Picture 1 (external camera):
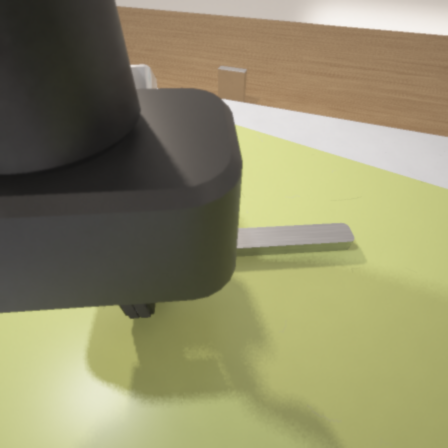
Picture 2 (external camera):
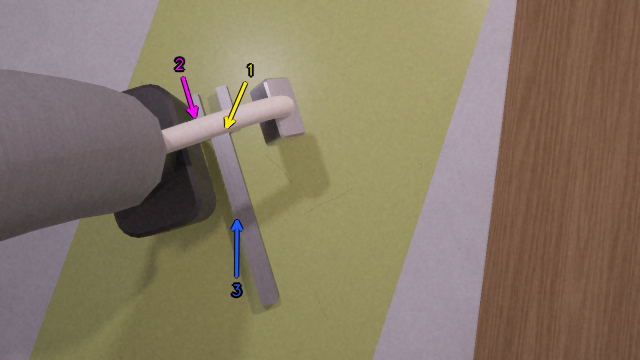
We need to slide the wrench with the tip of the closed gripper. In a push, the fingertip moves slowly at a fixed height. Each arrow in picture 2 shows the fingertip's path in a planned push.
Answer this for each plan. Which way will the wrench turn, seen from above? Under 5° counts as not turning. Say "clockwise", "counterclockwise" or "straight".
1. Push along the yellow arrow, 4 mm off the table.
counterclockwise
